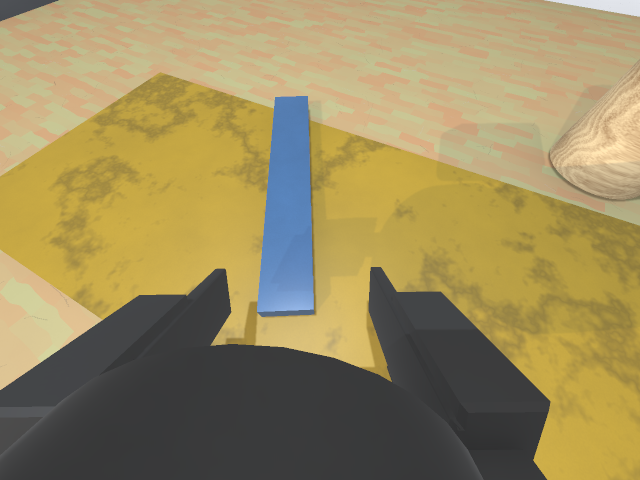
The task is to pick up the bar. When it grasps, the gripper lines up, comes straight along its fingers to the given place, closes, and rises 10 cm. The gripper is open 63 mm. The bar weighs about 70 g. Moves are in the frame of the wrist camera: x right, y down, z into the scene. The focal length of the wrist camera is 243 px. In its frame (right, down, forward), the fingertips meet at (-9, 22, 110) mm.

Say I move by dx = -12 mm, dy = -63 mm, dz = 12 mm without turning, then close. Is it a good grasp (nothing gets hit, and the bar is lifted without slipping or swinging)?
No

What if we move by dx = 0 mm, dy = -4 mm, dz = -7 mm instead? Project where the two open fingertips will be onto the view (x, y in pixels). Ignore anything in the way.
(224, 283) and (371, 281)

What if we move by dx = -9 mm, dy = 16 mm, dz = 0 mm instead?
(210, 325) and (349, 323)

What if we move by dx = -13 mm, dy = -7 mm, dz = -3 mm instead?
(196, 276) and (339, 274)
